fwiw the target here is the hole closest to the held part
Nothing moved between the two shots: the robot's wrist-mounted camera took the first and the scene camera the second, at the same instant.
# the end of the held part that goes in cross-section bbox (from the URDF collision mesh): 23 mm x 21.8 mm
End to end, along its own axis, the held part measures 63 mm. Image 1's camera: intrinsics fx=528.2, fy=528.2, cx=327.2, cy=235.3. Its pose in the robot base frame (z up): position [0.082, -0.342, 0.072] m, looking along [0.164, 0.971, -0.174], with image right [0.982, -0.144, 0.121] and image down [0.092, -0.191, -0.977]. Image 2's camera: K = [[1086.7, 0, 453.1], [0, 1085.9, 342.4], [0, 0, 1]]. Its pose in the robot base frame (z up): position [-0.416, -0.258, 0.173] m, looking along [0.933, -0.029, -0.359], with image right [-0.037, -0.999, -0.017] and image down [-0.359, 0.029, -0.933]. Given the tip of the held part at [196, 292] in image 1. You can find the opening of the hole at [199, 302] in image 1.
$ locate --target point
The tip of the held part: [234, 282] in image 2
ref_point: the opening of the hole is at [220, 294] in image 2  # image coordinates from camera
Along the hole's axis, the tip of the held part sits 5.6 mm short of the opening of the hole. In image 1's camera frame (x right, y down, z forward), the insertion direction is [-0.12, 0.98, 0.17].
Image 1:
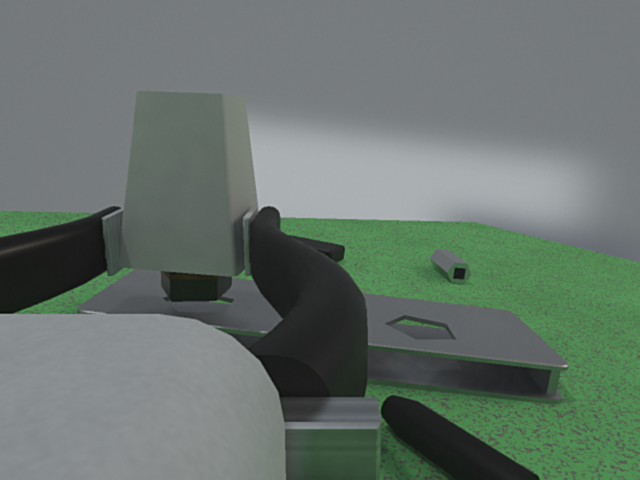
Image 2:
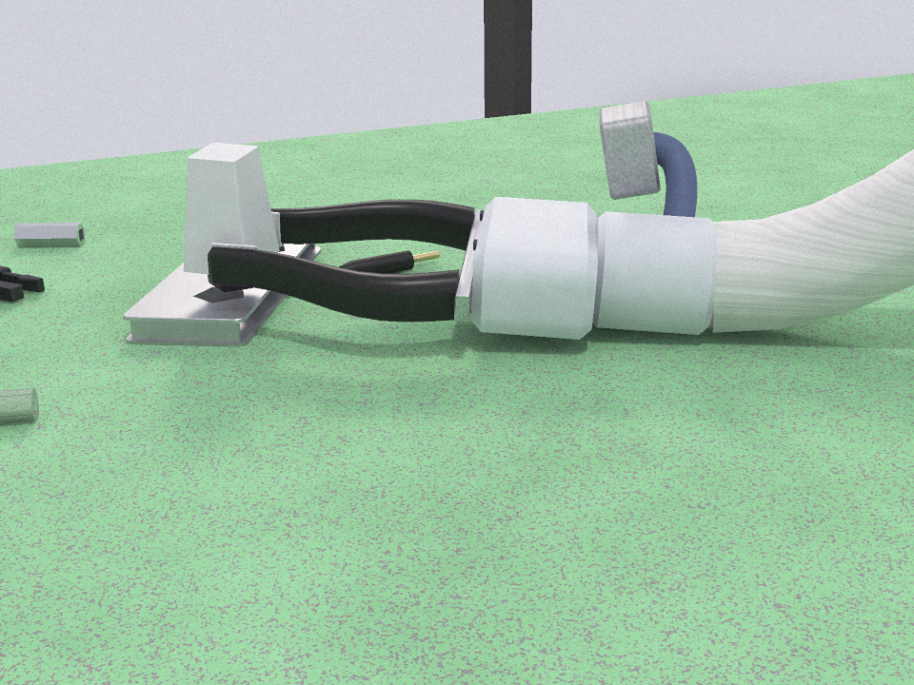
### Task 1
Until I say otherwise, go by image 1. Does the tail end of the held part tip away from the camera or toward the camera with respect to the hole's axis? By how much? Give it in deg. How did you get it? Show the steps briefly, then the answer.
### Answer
If it were straight, the held part would be seen about 73° from end-on
It's seen about 72° from end-on
Its tail end leans 73 - 72 = 1° toward the camera, so its bottom points away from the camera
=> Toward, 1°

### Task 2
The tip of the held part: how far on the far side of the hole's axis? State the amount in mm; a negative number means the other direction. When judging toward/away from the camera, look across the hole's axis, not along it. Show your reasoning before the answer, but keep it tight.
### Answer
Image 1: bottom at [196, 292], hole at [199, 302]
Image 2: bottom at [234, 282], hole at [220, 294]
Let g be the gap along the axis, d the offset away from image 1's camera, and s the offset to the right in image 1
s ≈ -1.5 mm
In image 1 it looks 3.2 mm out along the axis: 0.95 g + 0.31 d = 3.2
In image 2 it looks 6.7 mm across the axis (right is positive): -0.99 d + 0.12 s = 6.7
Solving: g = 5.6 mm, d = -6.9 mm
=> -6.9

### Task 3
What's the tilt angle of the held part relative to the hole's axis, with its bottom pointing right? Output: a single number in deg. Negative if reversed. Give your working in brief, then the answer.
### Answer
Bottom at [196, 292]
50 mm back along its center line: [194, 136]
If it were straight, that would be at [208, 137]
The difference has a component of 14.4 px left
At about 3.34 px/mm, that's 14.4 / 3.34 = 4.3 mm
Its tail end leans asin(4.3 / 50) = 5° that way, so its bottom points right
=> 5

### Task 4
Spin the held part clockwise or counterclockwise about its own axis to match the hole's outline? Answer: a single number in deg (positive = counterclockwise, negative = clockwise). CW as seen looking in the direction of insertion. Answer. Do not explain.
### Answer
8

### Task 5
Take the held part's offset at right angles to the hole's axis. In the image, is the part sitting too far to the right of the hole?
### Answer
No

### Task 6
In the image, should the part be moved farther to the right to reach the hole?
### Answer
Yes
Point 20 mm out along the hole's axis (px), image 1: [204, 245]
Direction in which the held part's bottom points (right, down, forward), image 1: [-0.04, 0.98, 0.21]
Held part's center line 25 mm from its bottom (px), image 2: [230, 232]
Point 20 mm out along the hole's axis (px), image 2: [216, 253]
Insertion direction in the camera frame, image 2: [0.02, 0.93, 0.36]
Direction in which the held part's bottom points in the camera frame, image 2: [-0.01, 0.90, 0.44]
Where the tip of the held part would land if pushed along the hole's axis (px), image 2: [235, 294]
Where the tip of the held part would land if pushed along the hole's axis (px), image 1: [194, 308]

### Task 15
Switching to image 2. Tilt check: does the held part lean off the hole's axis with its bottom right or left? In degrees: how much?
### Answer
0°
